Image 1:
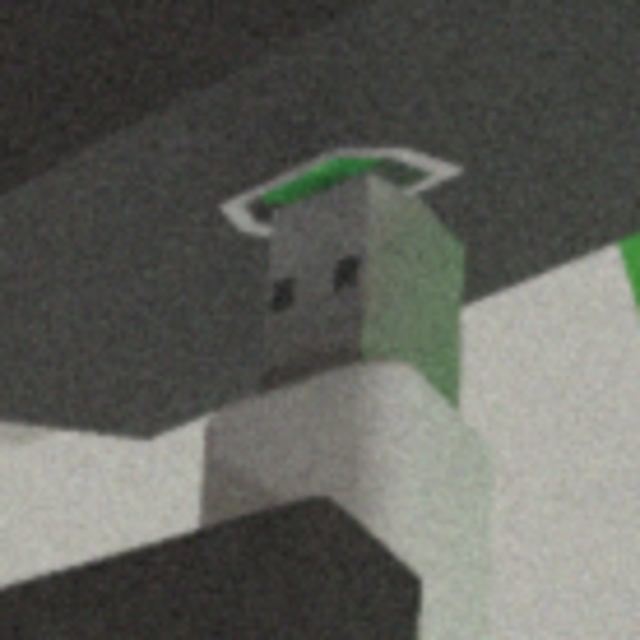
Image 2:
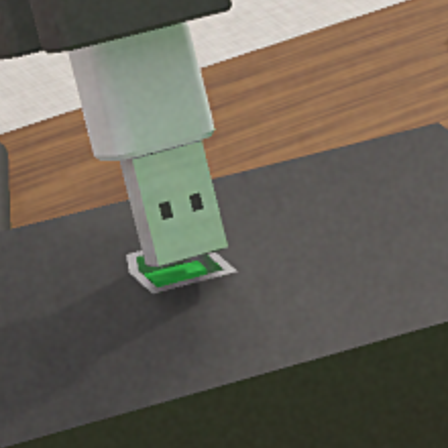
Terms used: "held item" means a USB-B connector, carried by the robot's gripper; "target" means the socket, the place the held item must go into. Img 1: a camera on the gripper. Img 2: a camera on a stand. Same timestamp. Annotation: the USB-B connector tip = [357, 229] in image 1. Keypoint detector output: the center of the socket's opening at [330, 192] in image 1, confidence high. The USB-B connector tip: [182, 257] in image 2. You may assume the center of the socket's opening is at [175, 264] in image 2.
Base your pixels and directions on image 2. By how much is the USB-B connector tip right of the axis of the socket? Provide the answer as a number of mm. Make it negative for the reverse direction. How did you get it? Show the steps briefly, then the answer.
Tip at [182, 257], socket at [175, 264]
Gap along the axis ≈ 1.7 mm
Pushed straight in, it lands at [183, 271]
Its miss has a component of 7.8 px right
Scale that way ≈ 9.29 px/mm
Offset = 7.8 / 9.29 = 0.8 mm
So: 0.8
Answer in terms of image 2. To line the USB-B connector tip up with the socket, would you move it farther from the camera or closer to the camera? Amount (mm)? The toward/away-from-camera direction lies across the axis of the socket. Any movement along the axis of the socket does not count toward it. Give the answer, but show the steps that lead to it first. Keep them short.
Image 2: tip at [182, 257], socket at [175, 264]
Image 1: tip at [357, 229], socket at [330, 192]
Let g be the gap along the axis, d the offset away from image 2's camera, and s the offset to the right in image 2
s ≈ 0.8 mm
In image 2 it looks 0.8 mm out along the axis: 0.89 g + 0.46 d = 0.8
In image 1 it looks 2.1 mm out along the axis: 0.94 g - 0.33 d - 0.02 s = 2.1
Solving: g = 1.7 mm, d = -1.6 mm
So: 1.6 mm farther
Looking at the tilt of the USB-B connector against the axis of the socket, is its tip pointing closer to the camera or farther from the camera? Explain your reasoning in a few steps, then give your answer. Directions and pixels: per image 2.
If it were straight, the USB-B connector would be seen about 62° from end-on
It's seen about 84° from end-on
Its tail end leans 84 - 62 = 22° farther from the camera, so its tip points closer to the camera
So: closer
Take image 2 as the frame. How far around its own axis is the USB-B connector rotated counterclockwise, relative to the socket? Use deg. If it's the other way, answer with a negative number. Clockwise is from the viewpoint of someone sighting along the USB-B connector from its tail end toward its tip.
-4
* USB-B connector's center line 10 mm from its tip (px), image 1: [350, 397]
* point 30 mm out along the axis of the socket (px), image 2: [164, 4]
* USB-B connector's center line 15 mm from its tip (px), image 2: [148, 120]
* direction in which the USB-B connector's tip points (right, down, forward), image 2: [0.22, 0.95, 0.22]
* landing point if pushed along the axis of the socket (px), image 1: [350, 197]
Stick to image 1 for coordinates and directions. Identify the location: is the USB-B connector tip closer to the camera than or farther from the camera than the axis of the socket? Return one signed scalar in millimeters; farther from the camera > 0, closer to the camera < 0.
1.5
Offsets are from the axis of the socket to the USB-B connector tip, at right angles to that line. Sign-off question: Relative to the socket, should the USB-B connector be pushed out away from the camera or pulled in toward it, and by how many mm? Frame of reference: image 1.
In toward the camera, 1.5 mm
